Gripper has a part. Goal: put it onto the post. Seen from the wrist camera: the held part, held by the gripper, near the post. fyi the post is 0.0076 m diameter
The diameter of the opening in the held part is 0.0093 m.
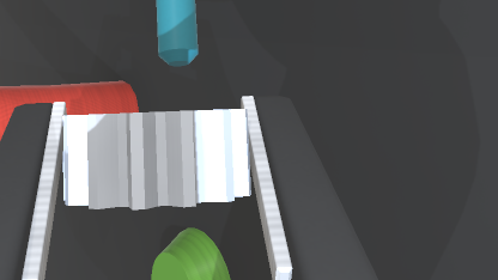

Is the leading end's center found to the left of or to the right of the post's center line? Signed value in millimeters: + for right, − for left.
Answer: -4.6
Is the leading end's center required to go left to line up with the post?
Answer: no
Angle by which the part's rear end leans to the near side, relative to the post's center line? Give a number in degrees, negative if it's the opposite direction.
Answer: -11
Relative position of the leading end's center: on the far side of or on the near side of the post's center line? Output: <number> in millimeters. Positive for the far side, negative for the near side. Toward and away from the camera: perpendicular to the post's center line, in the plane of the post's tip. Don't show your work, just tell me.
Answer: -8.0
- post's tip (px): x=178, y=63
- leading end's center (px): x=155, y=112
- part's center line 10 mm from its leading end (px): x=157, y=170
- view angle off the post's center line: 75 degrees
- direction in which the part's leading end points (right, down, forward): [-0.04, -0.99, 0.12]
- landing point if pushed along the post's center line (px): x=153, y=52
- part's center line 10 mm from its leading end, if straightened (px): x=157, y=170
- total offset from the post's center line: 9.3 mm
